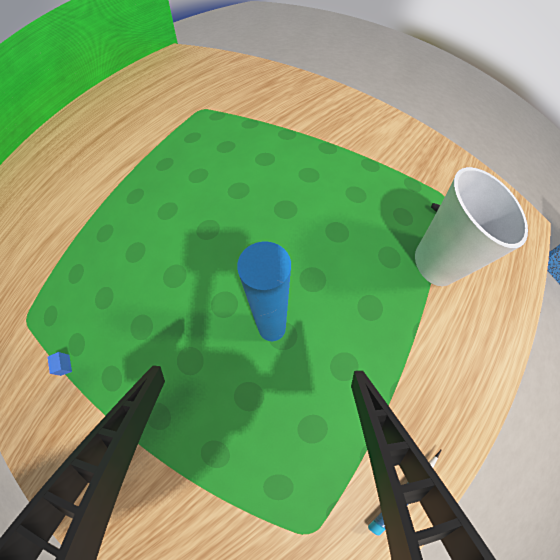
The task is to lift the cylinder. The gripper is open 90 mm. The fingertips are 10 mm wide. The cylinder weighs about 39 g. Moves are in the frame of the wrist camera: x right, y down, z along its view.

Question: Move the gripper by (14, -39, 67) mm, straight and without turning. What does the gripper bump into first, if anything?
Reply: Nothing
